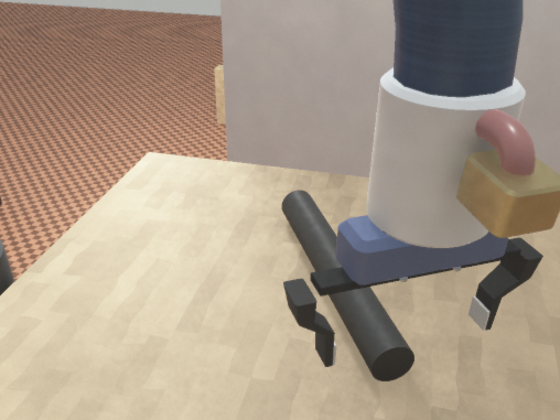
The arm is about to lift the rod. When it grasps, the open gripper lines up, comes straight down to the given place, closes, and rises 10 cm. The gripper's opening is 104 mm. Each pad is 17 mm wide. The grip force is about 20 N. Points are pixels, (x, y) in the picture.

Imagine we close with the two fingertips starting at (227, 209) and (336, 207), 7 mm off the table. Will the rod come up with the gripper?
No.
